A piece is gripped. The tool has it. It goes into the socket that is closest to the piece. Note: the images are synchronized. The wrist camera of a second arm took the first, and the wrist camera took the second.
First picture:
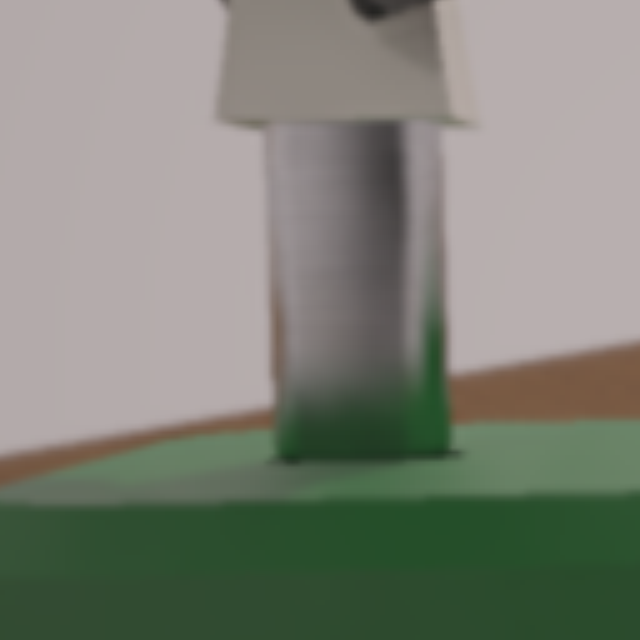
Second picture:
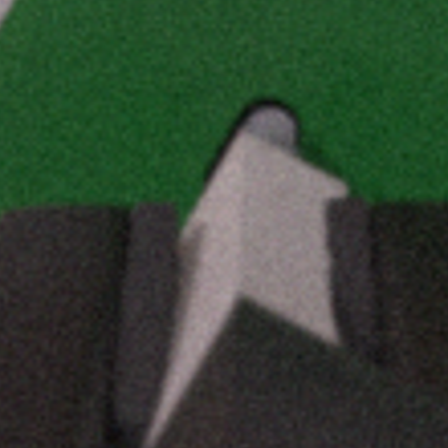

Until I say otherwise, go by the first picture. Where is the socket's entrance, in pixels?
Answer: [367, 456]
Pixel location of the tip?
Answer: [364, 453]
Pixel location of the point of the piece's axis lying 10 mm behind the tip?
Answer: [355, 204]
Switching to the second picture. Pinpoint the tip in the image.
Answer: [255, 160]
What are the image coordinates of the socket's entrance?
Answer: [252, 157]
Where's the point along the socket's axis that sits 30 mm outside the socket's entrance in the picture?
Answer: [239, 356]
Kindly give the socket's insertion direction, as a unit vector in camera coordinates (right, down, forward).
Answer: [-0.02, -0.09, 1.00]
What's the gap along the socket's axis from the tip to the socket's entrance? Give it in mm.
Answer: 0.2 mm
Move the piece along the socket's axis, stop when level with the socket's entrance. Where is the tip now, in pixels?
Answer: [255, 160]
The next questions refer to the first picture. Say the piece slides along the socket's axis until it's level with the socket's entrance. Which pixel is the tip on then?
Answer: [364, 457]
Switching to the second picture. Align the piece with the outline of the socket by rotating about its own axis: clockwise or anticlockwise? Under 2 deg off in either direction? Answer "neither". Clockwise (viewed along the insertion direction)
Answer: neither
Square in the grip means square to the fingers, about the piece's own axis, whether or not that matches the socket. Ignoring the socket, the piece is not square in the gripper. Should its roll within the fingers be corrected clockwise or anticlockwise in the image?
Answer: Anticlockwise
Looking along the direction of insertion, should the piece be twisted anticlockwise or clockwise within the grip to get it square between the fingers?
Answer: anticlockwise
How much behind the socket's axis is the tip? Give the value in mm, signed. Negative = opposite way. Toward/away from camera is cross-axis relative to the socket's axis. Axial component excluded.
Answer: 0.1
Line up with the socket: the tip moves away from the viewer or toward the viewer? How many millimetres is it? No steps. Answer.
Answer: toward, 0.1 mm
